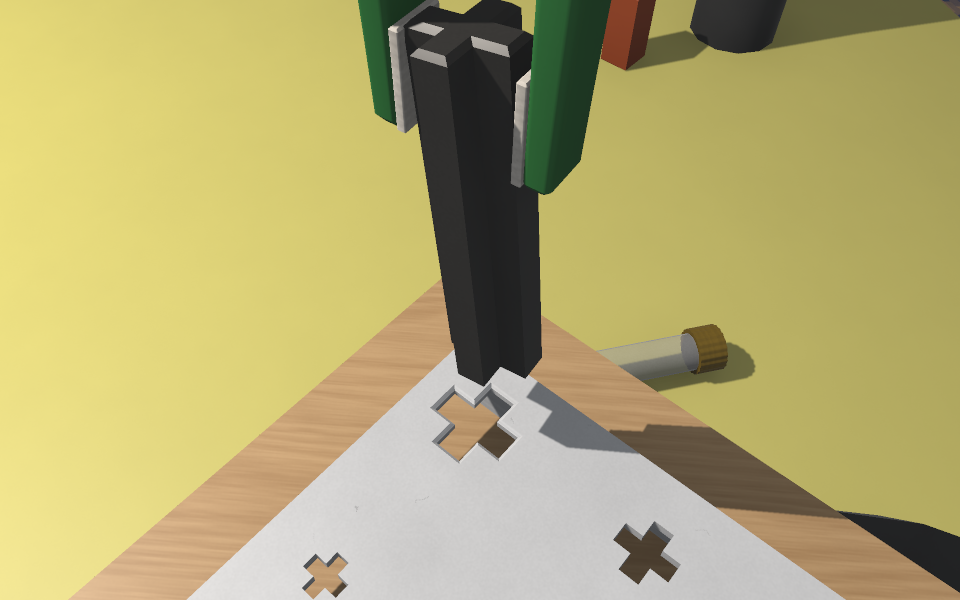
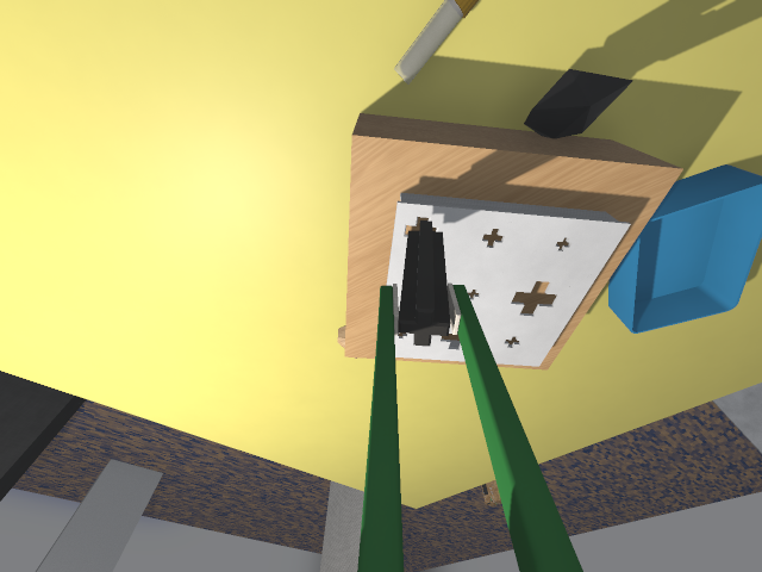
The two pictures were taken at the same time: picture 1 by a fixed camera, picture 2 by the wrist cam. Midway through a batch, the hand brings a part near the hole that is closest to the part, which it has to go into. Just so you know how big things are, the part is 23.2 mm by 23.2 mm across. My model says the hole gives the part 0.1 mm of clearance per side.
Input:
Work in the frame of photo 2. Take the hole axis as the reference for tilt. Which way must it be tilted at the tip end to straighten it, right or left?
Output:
left
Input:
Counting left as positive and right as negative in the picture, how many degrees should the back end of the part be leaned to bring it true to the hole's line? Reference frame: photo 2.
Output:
-6.1°
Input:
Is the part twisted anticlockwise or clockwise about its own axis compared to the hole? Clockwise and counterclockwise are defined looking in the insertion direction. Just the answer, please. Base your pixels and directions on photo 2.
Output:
anticlockwise
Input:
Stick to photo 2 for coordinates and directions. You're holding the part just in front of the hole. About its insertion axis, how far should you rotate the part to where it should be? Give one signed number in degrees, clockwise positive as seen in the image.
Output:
+6.2°
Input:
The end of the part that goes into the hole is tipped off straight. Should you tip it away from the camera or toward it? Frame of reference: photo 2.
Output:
toward
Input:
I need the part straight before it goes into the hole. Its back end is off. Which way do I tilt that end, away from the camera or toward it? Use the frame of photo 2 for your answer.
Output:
Away from the camera.
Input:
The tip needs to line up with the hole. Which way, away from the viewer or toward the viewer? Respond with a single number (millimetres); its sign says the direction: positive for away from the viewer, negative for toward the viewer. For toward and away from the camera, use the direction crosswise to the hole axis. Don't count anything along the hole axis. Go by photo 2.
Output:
+9.1
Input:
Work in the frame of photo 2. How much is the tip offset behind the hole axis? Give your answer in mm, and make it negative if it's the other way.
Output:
-9.1
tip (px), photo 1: x=496, y=352
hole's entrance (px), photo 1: x=476, y=421
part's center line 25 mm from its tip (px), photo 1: x=490, y=287
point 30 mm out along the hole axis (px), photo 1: x=476, y=362
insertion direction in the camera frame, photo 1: [-0.01, 0.62, 0.79]
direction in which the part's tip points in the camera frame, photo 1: [0.07, 0.68, 0.73]
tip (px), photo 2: x=425, y=235
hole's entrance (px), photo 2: x=421, y=232
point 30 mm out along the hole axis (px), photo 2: x=425, y=252
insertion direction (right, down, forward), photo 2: [0.01, -0.61, 0.79]
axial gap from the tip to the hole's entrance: 22.8 mm
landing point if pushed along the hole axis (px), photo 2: x=421, y=220
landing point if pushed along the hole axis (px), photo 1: x=494, y=397
